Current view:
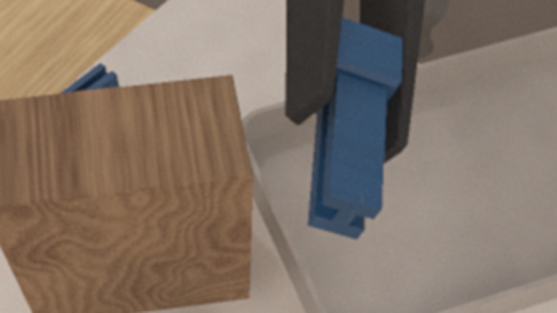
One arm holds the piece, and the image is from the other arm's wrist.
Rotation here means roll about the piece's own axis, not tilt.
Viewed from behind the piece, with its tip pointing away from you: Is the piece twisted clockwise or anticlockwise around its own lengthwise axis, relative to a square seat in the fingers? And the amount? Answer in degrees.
clockwise, 19°
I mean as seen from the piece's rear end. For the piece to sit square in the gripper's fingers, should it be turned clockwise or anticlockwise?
anticlockwise
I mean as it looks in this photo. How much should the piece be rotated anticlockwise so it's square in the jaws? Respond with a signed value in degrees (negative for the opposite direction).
-19
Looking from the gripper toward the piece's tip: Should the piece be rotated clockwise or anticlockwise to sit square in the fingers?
anticlockwise
